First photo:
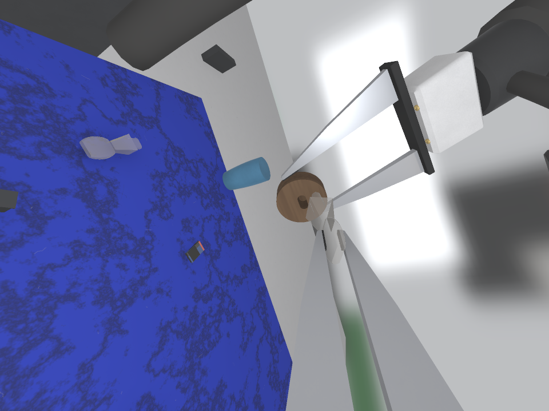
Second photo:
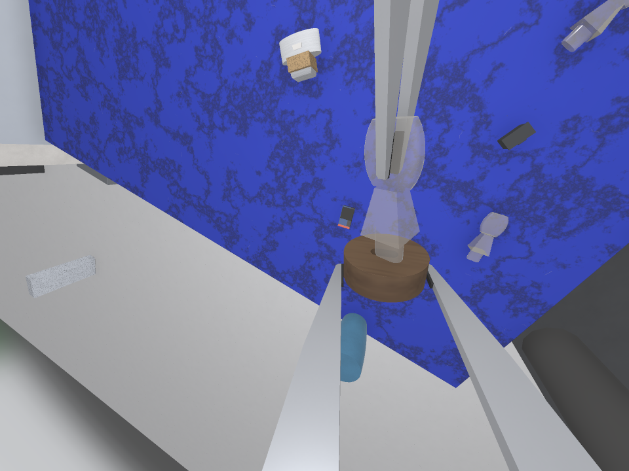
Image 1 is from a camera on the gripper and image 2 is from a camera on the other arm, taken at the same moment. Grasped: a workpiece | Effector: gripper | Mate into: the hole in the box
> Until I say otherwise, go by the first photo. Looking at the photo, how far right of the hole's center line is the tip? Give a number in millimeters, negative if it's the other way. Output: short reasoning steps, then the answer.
Tip at (314,198), hole at (302,202)
Gap along the axis ≈ 5.8 mm
Pushed straight in, it lands at (314,195)
Its miss has a component of 12.2 px right
Scale that way ≈ 1.01 px/mm
Offset = 12.2 / 1.01 = 12.1 mm
Answer: 12.1

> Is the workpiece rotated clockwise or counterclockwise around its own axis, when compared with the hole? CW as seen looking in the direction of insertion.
Clockwise

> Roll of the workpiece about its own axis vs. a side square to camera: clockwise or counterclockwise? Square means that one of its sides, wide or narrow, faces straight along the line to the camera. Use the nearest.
Clockwise

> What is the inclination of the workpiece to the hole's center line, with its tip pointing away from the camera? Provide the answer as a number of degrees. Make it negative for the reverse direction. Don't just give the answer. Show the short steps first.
Tip at (314,198)
50 mm back along its center line: (329,233)
If it were straight, that would be at (322,233)
The difference has a component of 2.0 px away from the camera
At about 0.98 px/mm, that's 2.0 / 0.98 = 2.0 mm
Its rear end leans asin(2.0 / 50) = 2° that way, so its tip points towards the camera
Answer: -2

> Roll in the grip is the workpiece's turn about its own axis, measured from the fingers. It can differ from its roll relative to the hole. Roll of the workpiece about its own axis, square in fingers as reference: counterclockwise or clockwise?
Clockwise

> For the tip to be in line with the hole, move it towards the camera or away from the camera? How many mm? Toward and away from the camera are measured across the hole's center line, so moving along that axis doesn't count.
Away, 5.1 mm
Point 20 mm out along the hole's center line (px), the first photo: (304,213)
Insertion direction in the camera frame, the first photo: [0.05, -0.55, 0.83]
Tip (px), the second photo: (388,256)
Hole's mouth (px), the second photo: (384,252)
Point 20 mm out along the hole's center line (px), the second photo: (387,223)
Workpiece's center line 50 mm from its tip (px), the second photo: (391,169)
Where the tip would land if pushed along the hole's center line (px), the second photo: (387,264)
